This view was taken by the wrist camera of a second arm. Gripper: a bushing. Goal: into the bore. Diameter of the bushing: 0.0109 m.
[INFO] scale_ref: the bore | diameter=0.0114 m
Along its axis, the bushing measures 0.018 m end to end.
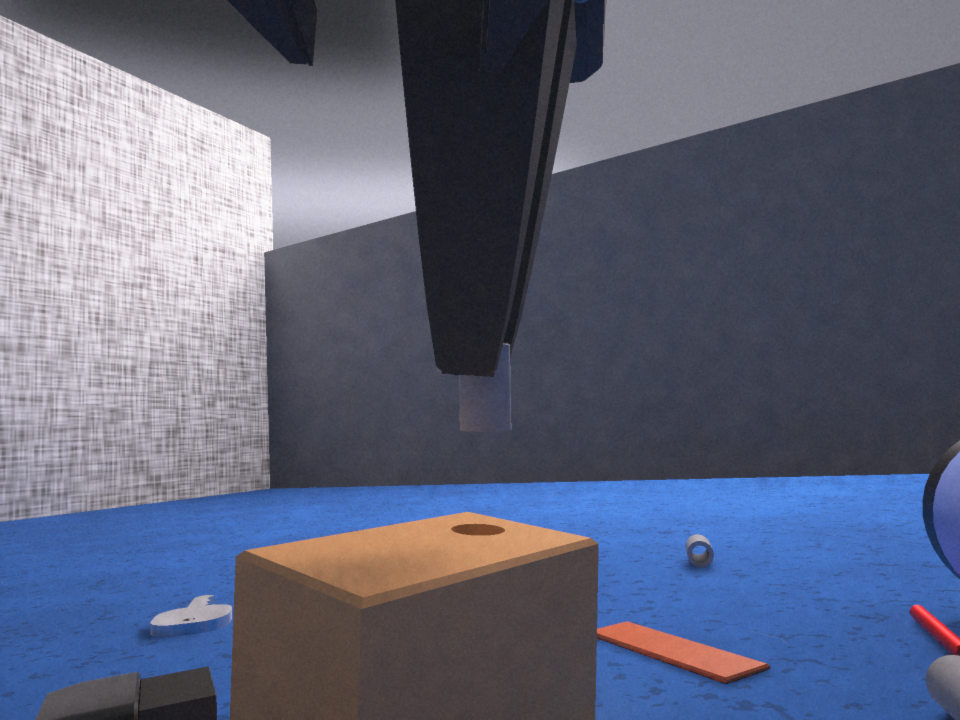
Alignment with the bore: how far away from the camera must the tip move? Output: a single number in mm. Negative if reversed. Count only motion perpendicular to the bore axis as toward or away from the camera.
0
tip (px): (485,429)
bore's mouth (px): (478,529)
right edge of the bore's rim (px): (505,530)
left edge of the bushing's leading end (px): (459,430)
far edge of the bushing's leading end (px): (485,427)
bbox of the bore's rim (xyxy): [451, 523, 505, 535]
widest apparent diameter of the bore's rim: 54 px
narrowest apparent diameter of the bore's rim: 12 px
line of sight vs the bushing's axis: 86 deg
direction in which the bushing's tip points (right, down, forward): [0.02, 1.00, -0.03]
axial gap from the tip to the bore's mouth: 21 mm
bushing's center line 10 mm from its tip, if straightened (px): (486,382)
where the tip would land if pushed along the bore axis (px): (483,529)
